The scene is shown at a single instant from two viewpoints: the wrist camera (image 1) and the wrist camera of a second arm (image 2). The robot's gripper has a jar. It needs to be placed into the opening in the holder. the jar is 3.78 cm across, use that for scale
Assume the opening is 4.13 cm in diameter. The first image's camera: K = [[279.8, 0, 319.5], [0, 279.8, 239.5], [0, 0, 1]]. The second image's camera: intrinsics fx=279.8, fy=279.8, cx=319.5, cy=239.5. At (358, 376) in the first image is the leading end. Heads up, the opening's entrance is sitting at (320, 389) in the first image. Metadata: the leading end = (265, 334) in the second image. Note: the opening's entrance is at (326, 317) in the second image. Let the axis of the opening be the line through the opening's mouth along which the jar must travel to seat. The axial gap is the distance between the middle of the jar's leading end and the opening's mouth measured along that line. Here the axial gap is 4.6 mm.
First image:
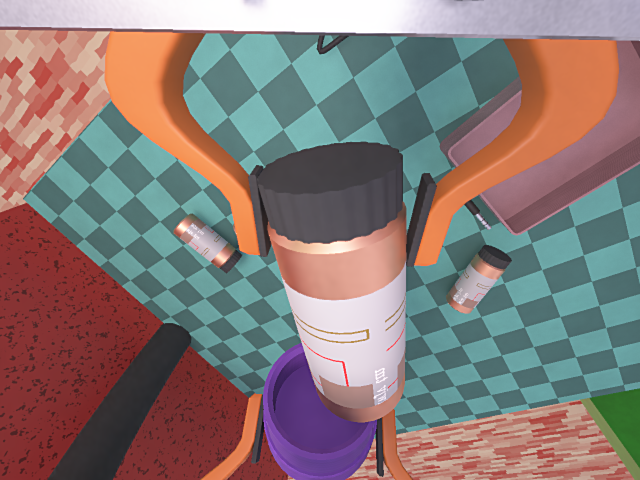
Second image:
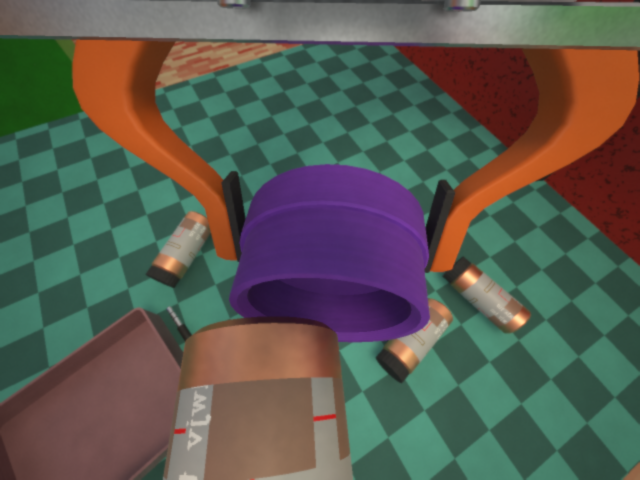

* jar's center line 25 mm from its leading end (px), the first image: (353, 339)
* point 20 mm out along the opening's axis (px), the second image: (318, 408)
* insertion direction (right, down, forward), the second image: [0.10, -0.83, 0.54]
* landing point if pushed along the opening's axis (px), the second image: (268, 317)
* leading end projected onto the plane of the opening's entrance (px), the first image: (357, 381)
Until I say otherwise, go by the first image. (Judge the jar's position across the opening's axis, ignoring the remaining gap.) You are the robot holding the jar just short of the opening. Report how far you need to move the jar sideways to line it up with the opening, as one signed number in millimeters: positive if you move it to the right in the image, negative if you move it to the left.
-15.4 mm
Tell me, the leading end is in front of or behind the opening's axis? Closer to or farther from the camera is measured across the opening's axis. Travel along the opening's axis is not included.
behind
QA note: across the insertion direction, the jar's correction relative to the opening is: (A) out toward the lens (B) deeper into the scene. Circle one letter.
A
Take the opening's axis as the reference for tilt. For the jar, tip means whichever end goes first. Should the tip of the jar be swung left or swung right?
It should be swung left.
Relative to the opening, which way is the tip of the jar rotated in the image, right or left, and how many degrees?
Right, 10.3 degrees
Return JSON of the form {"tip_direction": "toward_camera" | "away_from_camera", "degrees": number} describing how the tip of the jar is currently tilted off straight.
{"tip_direction": "toward_camera", "degrees": 1.8}
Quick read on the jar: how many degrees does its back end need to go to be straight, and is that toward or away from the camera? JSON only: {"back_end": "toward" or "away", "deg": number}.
{"back_end": "toward", "deg": 1.8}
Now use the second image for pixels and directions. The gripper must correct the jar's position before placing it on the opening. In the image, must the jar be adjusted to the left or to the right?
To the right
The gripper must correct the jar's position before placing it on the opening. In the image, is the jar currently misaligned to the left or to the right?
To the left
